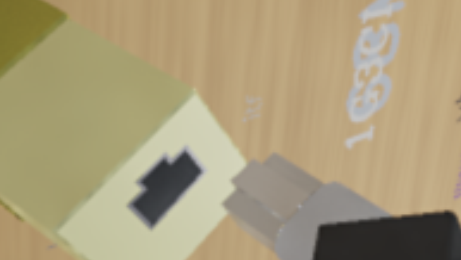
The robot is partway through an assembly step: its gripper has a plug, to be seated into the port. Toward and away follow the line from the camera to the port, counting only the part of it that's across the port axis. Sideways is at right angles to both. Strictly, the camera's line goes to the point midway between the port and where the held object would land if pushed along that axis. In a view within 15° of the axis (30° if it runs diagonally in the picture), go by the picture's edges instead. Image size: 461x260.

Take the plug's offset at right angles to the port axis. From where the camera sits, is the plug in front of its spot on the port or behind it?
behind
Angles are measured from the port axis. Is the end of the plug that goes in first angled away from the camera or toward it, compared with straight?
away
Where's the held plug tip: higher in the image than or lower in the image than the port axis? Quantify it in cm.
0.71 cm higher
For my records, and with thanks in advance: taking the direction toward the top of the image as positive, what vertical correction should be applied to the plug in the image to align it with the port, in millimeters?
-7.1 mm
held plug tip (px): (255, 188)
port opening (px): (168, 187)
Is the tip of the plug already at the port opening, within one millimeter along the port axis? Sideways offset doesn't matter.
no
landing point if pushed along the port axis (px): (198, 154)
